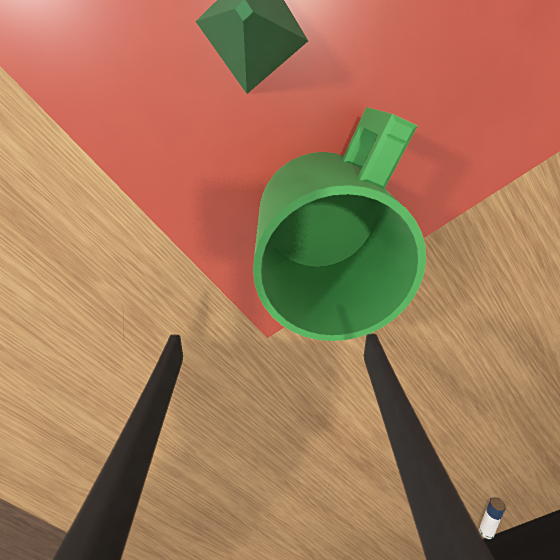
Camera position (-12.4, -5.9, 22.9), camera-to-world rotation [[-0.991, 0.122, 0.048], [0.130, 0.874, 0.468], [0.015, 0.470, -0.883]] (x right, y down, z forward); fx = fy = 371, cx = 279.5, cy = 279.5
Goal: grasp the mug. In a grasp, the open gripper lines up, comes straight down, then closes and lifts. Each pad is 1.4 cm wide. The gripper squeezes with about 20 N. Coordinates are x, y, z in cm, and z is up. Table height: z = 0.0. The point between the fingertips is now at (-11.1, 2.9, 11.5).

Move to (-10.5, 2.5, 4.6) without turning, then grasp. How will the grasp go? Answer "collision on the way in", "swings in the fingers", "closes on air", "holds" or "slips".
holds

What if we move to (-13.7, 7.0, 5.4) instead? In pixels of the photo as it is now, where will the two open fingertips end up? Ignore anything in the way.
(267, 331) and (388, 330)

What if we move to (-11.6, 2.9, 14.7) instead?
(174, 410) and (403, 409)

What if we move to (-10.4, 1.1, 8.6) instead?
(170, 272) and (333, 272)

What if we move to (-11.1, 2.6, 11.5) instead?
(179, 340) and (364, 339)

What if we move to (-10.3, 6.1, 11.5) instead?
(181, 407) and (346, 406)

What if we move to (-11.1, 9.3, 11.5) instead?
(217, 456) and (368, 455)

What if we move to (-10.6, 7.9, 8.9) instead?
(207, 393) and (345, 392)

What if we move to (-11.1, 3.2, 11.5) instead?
(184, 353) and (365, 352)
